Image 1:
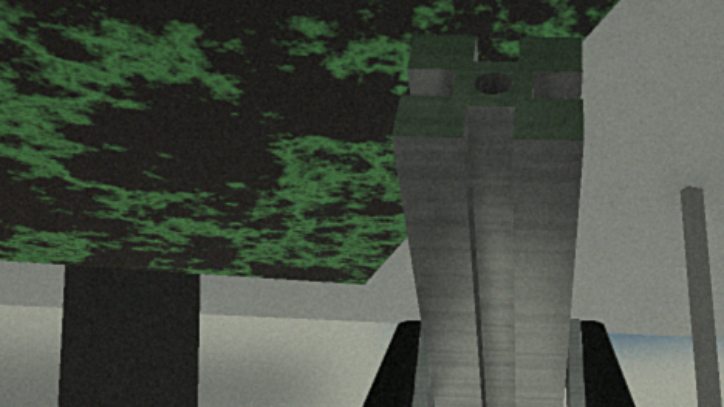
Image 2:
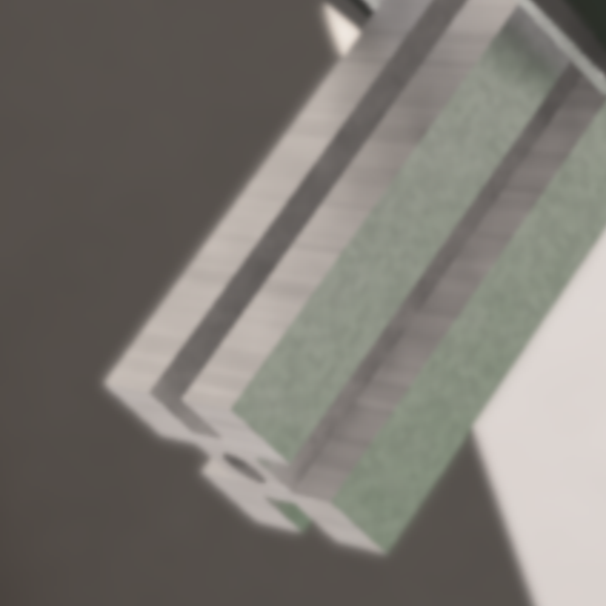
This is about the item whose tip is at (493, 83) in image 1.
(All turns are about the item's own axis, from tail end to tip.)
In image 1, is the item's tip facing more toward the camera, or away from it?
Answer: toward

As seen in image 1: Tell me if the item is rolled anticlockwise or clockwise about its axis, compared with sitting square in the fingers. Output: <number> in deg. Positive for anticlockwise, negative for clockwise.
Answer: -2

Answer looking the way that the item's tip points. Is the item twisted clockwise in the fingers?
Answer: no
